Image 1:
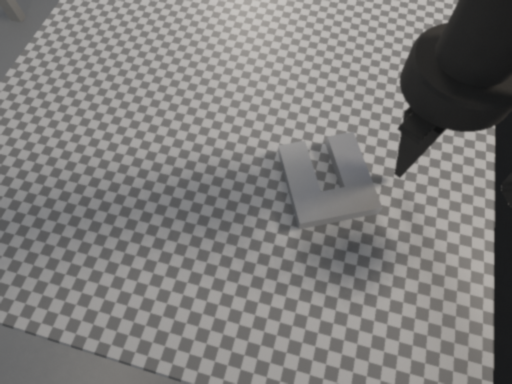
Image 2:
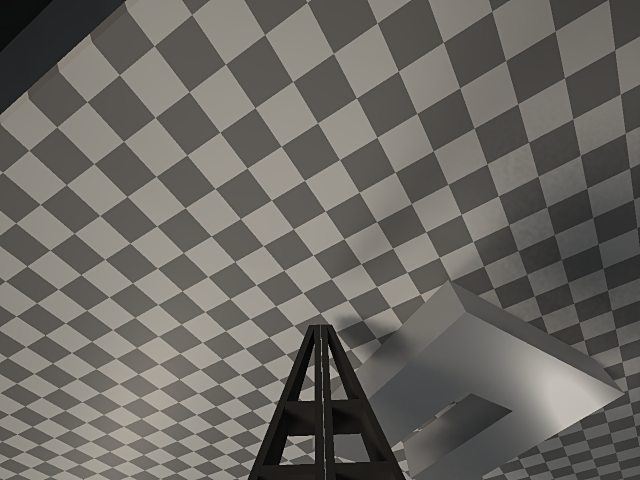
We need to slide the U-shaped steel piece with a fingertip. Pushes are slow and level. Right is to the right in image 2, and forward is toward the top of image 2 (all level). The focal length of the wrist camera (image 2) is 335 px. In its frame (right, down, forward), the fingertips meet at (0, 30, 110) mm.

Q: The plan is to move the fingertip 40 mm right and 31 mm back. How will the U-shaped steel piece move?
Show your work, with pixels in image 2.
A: The push goes from (320, 332) to (426, 388).
In image 2, it goes mostly right.
The center of mass is at (458, 400). Projected to the push's height, it's at (462, 408).
The push's line passes through the center of mass.
Pushing right, through the center of mass, slides it with almost no turn.
Answer: It slides along with almost no turn.

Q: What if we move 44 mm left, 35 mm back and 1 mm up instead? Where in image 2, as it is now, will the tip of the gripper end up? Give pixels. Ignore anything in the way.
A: (204, 401)

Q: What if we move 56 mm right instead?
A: (490, 329)

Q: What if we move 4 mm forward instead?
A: (320, 322)
